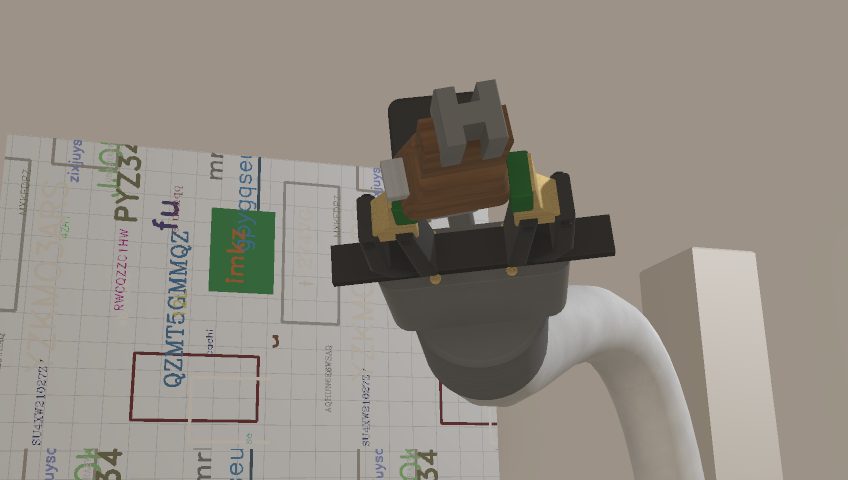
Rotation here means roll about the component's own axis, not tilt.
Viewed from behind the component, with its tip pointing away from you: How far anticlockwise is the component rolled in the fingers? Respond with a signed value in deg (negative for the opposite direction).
-6
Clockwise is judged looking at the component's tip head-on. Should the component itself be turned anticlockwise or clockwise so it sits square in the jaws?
clockwise
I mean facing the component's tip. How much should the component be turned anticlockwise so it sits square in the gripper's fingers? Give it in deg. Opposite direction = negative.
-6
